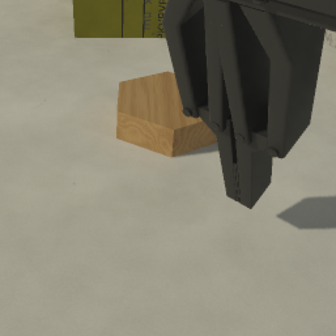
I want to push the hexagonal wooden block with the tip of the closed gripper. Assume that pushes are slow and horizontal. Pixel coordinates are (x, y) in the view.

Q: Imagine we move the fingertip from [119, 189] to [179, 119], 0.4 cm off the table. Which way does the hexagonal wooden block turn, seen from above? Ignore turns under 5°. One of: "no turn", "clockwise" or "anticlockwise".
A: anticlockwise
